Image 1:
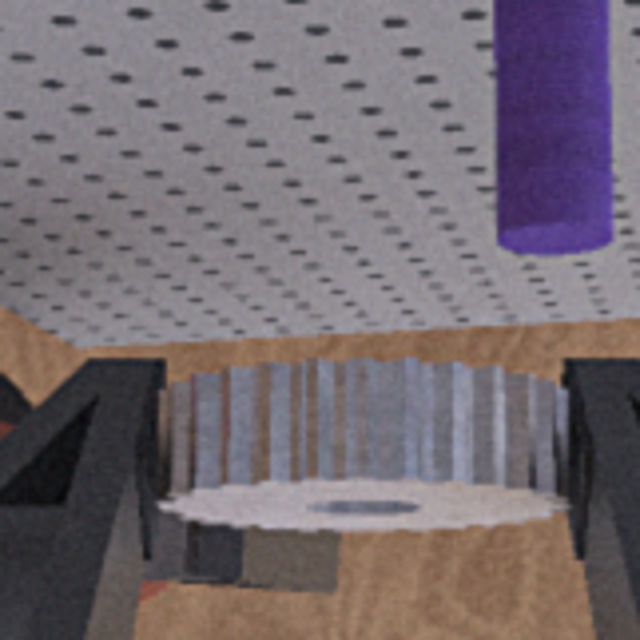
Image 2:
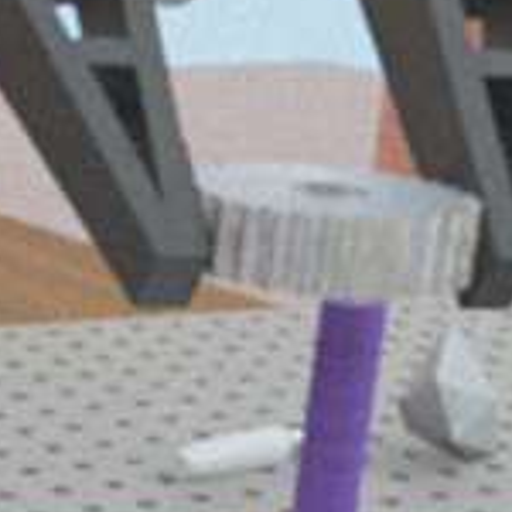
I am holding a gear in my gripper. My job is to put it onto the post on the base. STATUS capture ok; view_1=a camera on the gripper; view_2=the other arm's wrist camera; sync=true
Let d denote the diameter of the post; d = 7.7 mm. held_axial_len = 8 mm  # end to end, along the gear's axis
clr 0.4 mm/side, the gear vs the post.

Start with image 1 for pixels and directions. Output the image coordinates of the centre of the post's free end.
[555, 240]
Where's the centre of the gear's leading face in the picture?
[363, 400]
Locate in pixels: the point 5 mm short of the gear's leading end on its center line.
[363, 467]
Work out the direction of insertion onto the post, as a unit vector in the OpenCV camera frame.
[0.00, -0.99, 0.16]
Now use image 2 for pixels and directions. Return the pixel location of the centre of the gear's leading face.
[318, 266]
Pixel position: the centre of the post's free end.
[354, 299]
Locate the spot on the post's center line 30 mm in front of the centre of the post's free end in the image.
[394, 25]
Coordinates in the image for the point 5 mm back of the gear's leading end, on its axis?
[325, 218]
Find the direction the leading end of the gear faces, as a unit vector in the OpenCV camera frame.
[-0.05, 0.92, 0.38]
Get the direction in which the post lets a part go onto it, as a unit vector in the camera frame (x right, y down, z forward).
[-0.05, 0.92, 0.38]
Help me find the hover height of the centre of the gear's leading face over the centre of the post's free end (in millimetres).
7 mm
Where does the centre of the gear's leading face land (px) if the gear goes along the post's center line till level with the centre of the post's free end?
[309, 336]
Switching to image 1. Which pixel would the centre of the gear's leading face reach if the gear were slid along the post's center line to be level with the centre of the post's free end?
[363, 301]
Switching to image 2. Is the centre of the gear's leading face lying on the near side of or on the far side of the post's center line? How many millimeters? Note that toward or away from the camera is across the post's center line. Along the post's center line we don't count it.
near side, 20 mm
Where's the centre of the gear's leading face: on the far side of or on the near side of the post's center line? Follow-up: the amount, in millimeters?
near side, 20 mm
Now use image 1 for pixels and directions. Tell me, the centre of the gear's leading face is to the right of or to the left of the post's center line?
left
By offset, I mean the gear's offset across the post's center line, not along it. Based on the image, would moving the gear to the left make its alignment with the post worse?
Yes
